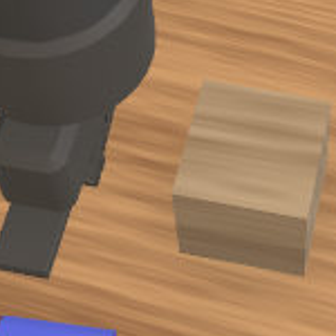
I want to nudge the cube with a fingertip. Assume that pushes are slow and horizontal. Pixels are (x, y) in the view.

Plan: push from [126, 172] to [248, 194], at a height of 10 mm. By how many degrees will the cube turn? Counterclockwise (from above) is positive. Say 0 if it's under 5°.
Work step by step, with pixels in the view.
In the view, it goes mostly right.
The center of mass is at [254, 178]. Projected to the push's height, it's at [254, 196].
The push's line passes through the center of mass.
Pushing right, through the center of mass, slides it with almost no turn.
Answer: 0
